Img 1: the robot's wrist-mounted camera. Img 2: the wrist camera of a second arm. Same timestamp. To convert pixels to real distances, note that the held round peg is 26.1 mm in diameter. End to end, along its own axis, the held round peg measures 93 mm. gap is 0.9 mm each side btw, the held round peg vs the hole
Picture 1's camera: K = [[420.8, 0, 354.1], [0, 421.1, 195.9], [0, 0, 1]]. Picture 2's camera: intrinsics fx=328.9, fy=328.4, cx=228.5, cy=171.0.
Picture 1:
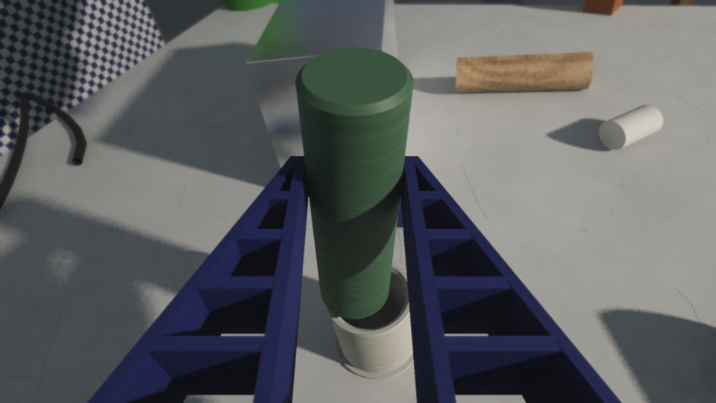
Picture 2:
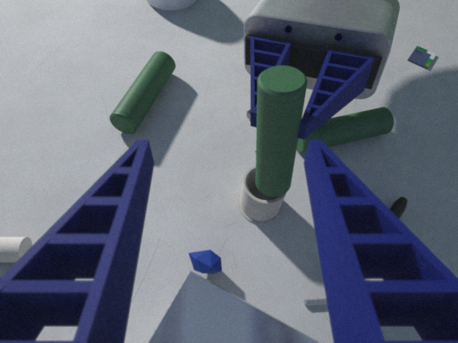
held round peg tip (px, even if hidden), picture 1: [354, 288]
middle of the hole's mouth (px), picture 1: [369, 293]
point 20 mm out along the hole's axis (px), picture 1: [362, 262]
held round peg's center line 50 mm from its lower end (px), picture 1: [354, 202]
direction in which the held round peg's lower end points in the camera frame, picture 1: [0.00, 0.67, 0.74]
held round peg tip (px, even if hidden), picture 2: [273, 183]
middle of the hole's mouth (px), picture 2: [265, 183]
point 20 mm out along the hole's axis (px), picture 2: [269, 169]
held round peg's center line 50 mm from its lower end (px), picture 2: [277, 135]
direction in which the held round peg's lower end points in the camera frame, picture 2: [0.05, 0.62, 0.78]
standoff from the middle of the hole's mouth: 3.9 mm
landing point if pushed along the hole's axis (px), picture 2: [272, 185]
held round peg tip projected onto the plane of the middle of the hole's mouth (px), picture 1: [355, 294]
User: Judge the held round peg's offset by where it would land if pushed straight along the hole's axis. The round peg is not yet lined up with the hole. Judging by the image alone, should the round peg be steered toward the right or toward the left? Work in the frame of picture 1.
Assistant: Toward the right
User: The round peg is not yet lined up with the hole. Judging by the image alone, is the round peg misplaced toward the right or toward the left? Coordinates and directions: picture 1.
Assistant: Toward the left
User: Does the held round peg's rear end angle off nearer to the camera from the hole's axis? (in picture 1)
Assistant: yes
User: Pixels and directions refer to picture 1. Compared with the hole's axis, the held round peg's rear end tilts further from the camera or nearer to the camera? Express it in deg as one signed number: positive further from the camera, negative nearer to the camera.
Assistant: -5.5
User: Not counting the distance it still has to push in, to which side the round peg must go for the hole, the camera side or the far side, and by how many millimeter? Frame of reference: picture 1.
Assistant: To the camera side, 1.2 mm.
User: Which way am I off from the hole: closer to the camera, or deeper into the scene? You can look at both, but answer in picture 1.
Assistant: Deeper into the scene.
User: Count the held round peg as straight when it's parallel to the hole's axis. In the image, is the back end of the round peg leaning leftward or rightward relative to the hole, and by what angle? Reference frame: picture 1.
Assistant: Rightward, 7.3°
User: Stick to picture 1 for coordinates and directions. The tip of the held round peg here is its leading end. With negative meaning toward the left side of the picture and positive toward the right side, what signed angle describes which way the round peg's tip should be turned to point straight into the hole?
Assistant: +7.3°
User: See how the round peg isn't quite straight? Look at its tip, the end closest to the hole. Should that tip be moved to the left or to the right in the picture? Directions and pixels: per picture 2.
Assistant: Left
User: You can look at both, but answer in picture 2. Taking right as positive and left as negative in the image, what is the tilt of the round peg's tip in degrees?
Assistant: 7.8°
